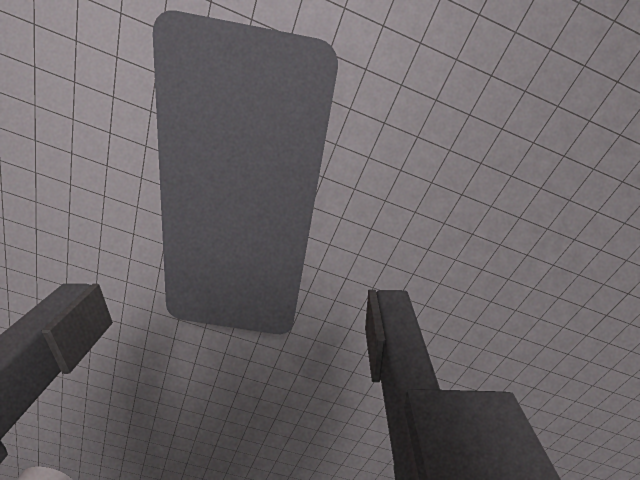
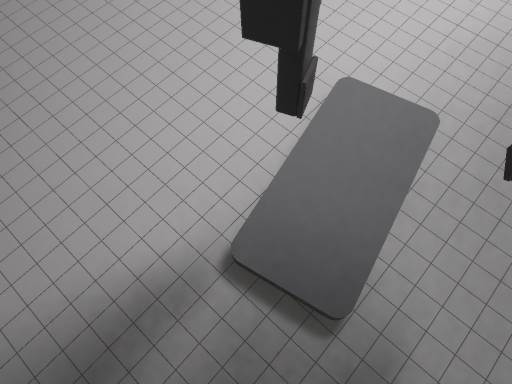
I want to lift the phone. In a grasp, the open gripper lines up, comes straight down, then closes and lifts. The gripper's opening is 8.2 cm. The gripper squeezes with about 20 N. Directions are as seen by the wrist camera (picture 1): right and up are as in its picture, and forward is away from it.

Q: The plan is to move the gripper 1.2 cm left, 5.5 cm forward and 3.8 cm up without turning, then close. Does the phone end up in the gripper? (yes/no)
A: yes

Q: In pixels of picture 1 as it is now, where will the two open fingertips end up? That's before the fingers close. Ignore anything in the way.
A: [153, 202] and [324, 205]
